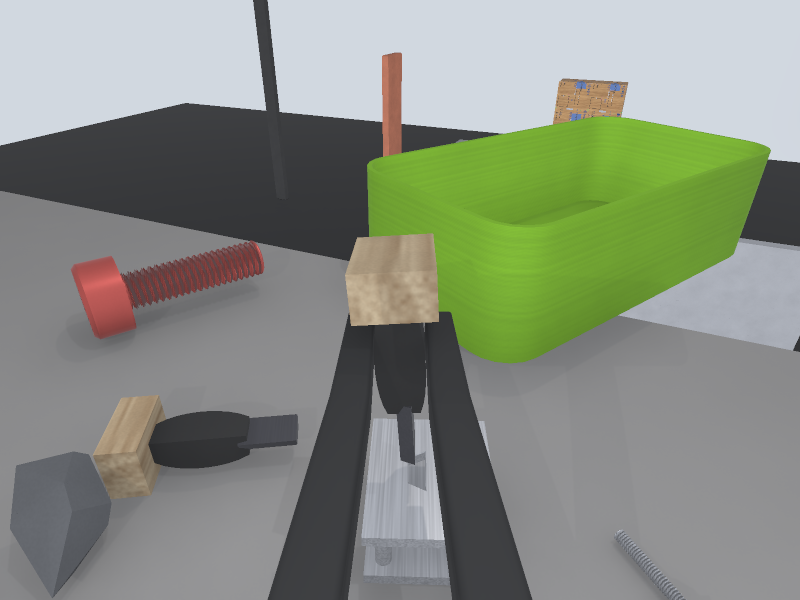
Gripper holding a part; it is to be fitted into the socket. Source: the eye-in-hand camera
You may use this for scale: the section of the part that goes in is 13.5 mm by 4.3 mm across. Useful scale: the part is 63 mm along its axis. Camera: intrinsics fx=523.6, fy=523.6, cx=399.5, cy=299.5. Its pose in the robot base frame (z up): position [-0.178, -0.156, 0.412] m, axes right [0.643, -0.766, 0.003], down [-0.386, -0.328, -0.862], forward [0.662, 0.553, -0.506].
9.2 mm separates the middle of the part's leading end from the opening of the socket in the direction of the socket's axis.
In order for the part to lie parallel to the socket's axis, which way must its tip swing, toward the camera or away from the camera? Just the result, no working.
away

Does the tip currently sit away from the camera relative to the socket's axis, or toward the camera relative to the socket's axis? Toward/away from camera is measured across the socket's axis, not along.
toward

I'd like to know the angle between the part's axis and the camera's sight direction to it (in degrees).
50°

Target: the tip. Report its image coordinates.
(408, 450)

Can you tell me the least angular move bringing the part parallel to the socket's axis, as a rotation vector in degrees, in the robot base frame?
[7, -2, 0]

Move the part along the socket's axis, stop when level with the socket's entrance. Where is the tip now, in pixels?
(407, 471)

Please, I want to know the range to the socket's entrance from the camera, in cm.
17.0 cm

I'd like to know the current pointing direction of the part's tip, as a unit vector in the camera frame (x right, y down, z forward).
[0.07, 0.91, 0.41]

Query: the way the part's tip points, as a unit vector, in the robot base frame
[-0.03, -0.12, -0.99]

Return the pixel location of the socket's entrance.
(416, 469)

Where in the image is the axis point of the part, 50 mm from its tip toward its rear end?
(396, 298)

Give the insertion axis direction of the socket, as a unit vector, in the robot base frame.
[0.00, 0.00, -1.00]

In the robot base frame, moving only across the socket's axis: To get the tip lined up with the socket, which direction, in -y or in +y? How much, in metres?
-y, 0.0018 m

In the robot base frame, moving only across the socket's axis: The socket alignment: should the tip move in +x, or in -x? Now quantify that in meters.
+x, 0.0024 m
